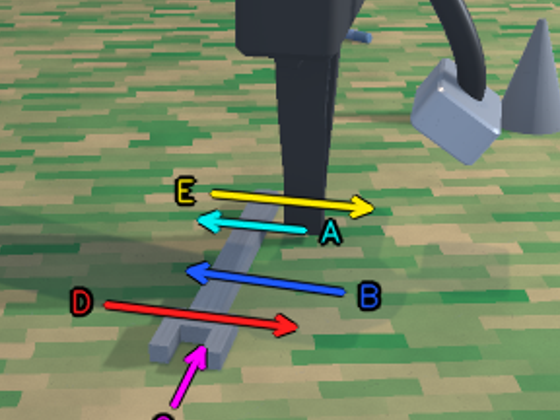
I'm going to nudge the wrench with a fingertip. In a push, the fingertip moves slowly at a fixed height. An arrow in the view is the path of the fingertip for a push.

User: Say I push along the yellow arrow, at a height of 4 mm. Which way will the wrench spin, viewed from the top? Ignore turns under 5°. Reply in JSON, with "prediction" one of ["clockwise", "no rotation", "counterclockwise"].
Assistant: {"prediction": "clockwise"}
